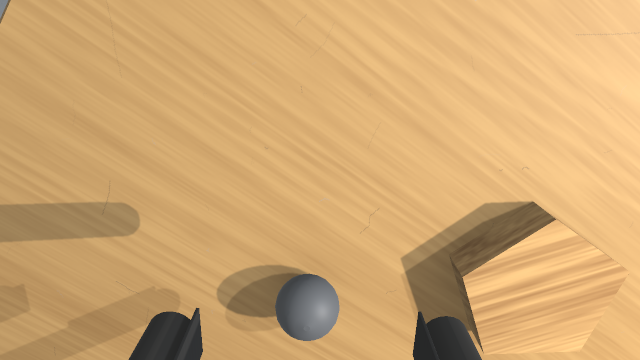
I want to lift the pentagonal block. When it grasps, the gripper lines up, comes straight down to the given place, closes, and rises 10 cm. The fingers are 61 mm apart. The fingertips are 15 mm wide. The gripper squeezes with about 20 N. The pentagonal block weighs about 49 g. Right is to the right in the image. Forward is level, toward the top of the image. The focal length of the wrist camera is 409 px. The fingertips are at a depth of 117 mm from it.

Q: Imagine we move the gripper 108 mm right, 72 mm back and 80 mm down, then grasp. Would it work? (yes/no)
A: yes
